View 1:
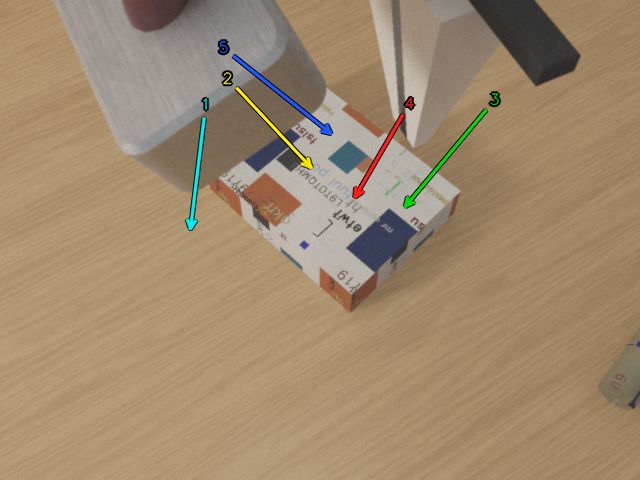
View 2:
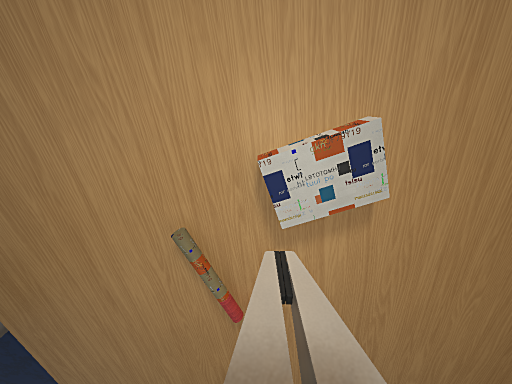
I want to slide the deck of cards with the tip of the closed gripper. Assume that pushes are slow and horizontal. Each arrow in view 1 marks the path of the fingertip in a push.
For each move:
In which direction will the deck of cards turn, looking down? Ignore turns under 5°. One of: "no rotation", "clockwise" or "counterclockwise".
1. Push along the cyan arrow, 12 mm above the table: counterclockwise
